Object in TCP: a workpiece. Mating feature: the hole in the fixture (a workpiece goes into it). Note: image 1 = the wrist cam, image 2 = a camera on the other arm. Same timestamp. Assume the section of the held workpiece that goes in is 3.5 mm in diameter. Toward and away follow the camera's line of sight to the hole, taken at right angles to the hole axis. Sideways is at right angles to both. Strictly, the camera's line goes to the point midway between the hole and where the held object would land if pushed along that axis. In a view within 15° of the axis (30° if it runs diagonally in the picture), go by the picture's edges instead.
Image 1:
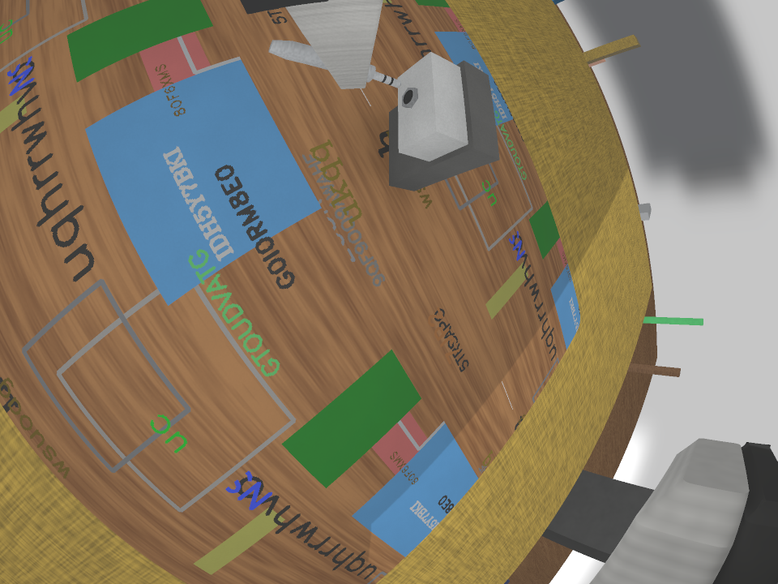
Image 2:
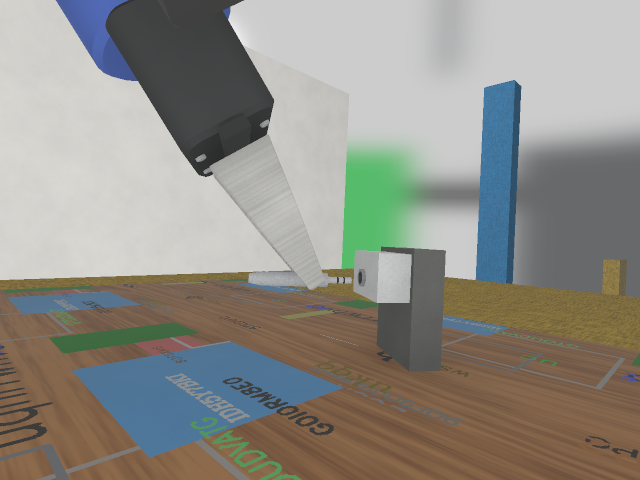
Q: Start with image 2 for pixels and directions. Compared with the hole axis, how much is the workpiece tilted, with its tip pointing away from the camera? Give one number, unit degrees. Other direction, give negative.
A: 0

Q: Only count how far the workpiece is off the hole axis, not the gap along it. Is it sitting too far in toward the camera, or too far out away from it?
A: Too far out away from it

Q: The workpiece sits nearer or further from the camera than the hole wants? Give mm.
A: Further, 7 mm.

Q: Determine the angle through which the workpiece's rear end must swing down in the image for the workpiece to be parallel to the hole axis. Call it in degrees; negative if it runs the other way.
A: 0

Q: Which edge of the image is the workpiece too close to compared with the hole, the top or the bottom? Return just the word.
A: bottom

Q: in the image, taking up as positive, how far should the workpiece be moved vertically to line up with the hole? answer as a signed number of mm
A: +2 mm
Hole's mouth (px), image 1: (408, 96)
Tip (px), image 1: (399, 84)
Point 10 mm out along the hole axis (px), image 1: (387, 89)
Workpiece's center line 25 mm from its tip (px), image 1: (346, 65)
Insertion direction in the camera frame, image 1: [0.83, 0.00, 0.55]
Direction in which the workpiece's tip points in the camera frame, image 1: [0.83, 0.00, 0.55]
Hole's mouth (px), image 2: (360, 277)
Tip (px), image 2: (351, 280)
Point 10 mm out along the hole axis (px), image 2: (341, 277)
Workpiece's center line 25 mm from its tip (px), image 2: (306, 279)
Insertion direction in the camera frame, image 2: [0.98, 0.04, 0.20]
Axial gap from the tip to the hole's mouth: 3 mm
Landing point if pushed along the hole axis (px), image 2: (356, 280)
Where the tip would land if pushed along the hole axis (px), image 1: (404, 86)
